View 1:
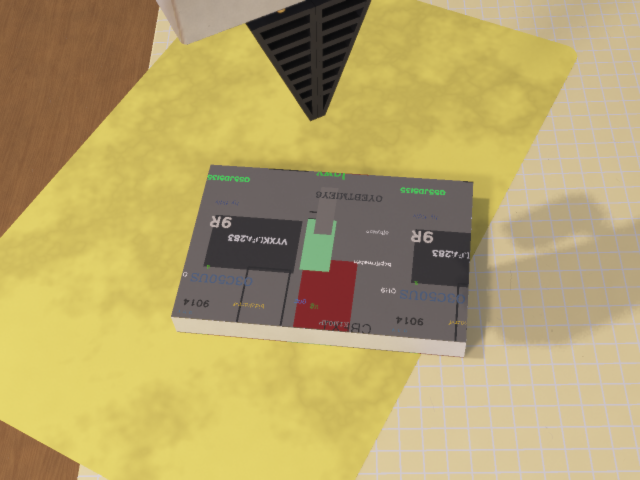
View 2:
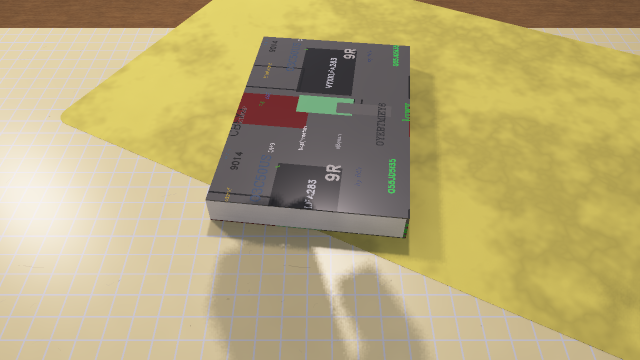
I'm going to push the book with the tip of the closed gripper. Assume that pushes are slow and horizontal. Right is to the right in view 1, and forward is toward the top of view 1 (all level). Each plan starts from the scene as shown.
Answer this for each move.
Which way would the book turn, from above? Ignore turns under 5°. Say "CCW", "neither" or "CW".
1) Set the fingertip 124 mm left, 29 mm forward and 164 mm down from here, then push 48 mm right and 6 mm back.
neither
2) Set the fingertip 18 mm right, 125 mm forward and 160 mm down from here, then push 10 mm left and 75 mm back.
neither
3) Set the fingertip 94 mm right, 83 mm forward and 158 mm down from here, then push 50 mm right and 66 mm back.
CW
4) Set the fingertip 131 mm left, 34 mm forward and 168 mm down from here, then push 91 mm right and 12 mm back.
neither
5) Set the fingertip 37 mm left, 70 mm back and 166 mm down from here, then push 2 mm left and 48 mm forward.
CW
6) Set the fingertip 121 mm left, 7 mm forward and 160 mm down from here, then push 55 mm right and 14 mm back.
CCW
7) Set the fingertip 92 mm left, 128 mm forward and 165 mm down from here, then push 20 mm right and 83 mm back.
CCW
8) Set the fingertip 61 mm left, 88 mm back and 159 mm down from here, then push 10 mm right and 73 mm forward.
CW
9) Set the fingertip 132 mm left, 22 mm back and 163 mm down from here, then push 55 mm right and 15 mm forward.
neither
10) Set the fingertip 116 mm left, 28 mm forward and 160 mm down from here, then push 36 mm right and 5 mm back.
neither
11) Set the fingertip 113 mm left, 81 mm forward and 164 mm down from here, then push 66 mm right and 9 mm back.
CW
